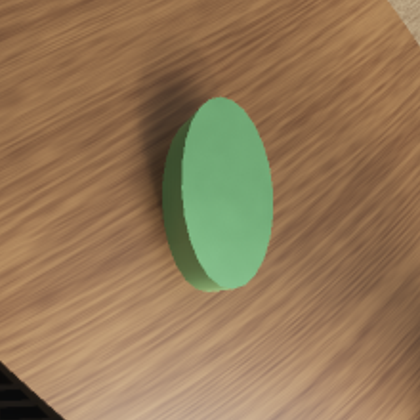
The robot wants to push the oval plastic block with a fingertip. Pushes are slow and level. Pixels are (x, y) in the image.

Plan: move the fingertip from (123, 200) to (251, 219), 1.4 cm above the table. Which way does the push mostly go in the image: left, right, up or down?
right

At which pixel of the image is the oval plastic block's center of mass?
(216, 196)

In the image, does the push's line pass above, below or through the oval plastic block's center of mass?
Below it

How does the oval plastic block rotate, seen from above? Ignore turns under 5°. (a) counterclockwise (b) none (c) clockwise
a
